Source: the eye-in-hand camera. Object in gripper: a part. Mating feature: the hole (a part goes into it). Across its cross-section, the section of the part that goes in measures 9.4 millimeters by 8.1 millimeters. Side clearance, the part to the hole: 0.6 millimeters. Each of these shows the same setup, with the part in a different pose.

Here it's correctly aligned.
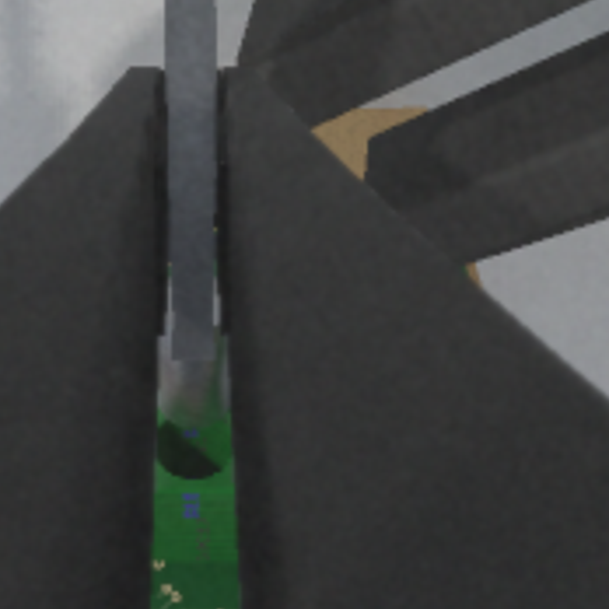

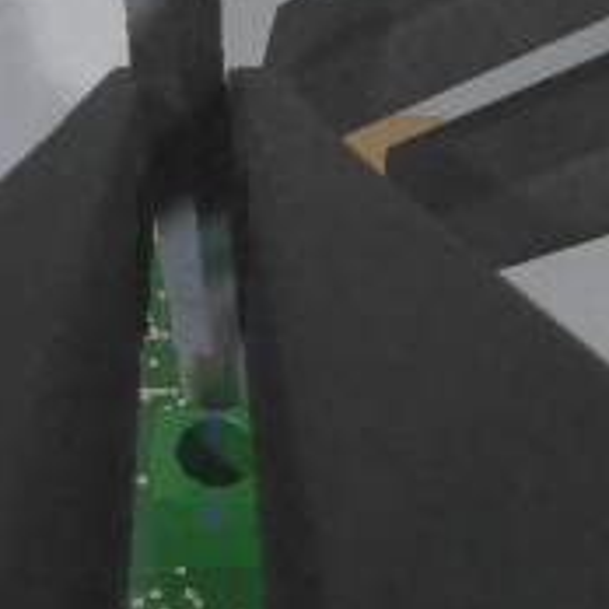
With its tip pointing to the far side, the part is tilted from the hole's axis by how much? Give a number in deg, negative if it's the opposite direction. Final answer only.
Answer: +5

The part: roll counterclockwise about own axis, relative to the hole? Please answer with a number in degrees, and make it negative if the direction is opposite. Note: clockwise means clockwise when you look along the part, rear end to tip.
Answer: -21

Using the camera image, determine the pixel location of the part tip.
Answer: (217, 381)

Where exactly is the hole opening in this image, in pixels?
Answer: (216, 450)

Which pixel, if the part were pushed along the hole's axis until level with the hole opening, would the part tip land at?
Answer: (216, 434)

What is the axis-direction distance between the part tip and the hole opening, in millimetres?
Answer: 10

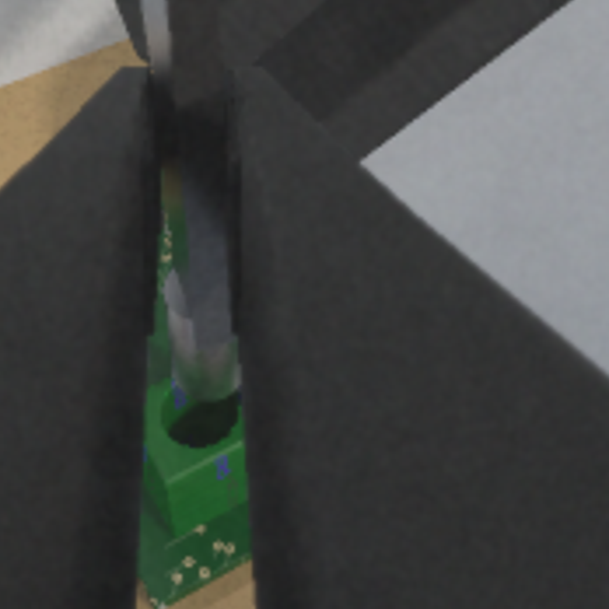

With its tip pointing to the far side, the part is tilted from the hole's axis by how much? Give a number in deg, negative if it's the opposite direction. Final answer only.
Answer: +1

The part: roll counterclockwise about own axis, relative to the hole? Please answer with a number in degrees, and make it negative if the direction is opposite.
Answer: -12

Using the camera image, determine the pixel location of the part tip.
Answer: (208, 371)

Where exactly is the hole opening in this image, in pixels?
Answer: (198, 410)

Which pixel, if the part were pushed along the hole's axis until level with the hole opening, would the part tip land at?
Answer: (211, 407)

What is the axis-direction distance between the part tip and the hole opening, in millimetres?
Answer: 8

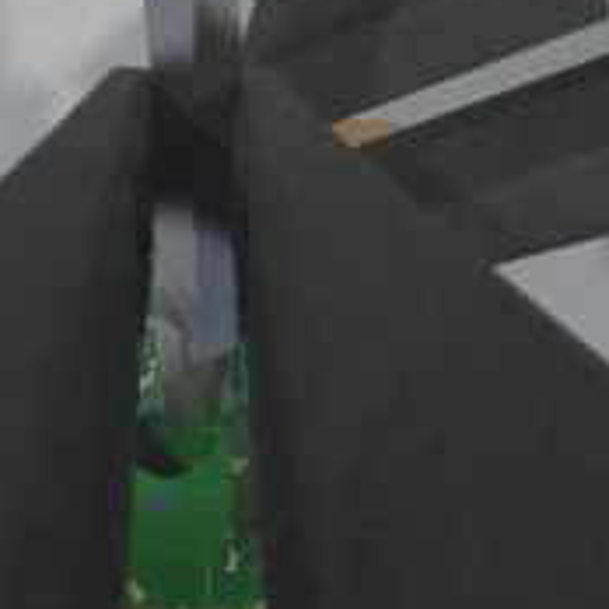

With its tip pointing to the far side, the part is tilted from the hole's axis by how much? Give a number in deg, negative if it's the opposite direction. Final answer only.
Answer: +1

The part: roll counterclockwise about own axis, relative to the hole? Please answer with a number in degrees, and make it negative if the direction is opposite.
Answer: +25

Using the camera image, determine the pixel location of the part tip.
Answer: (193, 400)

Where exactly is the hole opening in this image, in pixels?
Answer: (166, 440)

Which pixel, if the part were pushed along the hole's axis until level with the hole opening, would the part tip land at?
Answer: (189, 441)

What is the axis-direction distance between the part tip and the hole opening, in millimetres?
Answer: 7

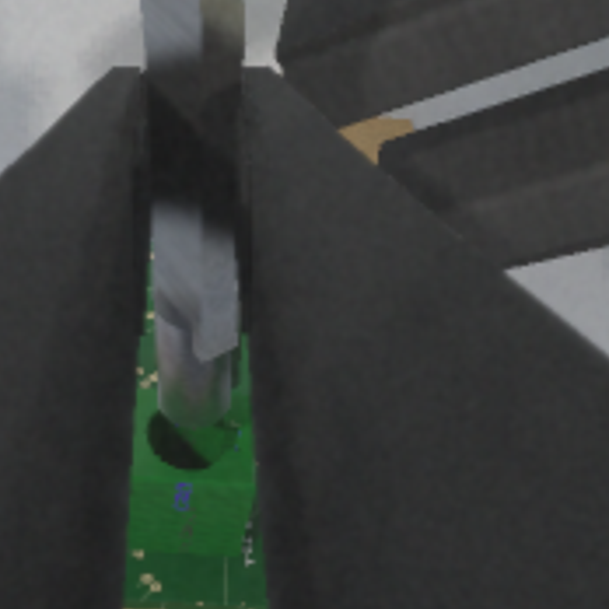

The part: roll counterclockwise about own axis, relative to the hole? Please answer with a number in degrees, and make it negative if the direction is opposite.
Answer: +30

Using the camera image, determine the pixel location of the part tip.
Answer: (194, 400)

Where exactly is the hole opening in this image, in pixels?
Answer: (188, 433)

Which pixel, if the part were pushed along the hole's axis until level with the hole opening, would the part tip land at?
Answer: (188, 431)

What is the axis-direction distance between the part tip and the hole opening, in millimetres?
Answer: 6

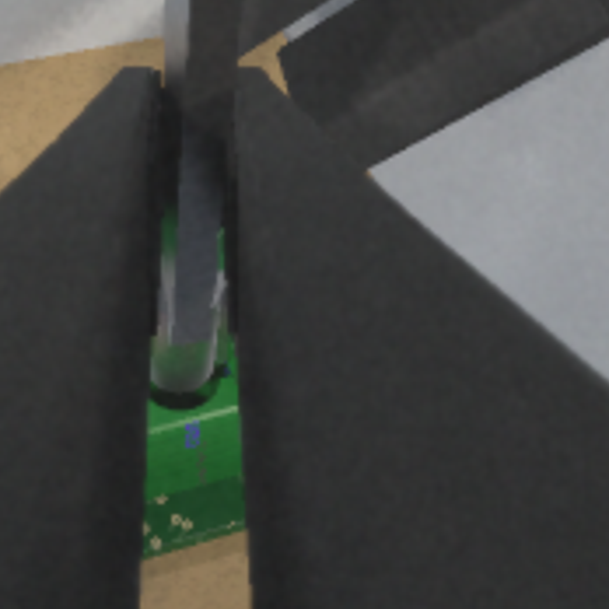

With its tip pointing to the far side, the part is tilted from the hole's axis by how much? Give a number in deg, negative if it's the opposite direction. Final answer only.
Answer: +6

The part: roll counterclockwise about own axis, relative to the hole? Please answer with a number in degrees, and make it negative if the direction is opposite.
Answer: -7

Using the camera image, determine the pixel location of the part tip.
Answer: (178, 362)

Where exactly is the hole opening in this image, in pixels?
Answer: (179, 374)

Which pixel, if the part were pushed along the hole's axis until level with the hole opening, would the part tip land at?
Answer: (178, 371)

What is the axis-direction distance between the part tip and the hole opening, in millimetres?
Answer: 2

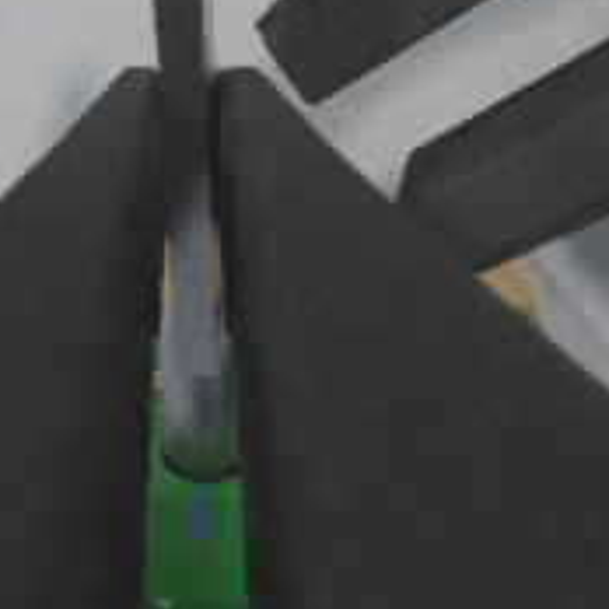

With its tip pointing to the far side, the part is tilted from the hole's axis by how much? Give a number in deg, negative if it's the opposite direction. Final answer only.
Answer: 0

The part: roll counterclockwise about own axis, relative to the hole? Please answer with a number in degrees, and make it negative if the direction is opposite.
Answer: 0

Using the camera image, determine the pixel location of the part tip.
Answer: (205, 449)

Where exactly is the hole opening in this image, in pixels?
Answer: (207, 450)

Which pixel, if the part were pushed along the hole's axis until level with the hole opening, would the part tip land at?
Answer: (205, 450)

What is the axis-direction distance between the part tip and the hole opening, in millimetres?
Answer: 0

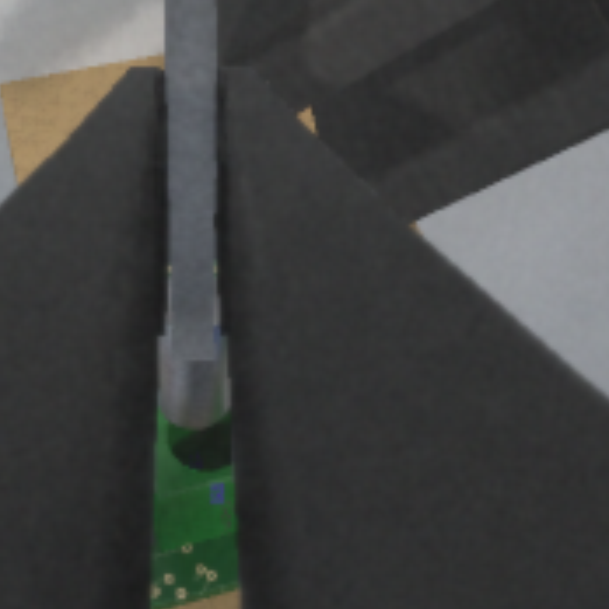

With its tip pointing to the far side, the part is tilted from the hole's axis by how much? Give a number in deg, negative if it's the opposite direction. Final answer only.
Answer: -7

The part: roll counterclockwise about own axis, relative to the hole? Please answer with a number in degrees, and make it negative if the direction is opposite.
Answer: -15

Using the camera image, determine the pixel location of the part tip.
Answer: (193, 400)

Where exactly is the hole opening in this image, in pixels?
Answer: (206, 433)

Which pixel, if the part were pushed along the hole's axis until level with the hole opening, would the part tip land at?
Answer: (193, 444)

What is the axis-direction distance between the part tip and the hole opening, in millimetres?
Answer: 10
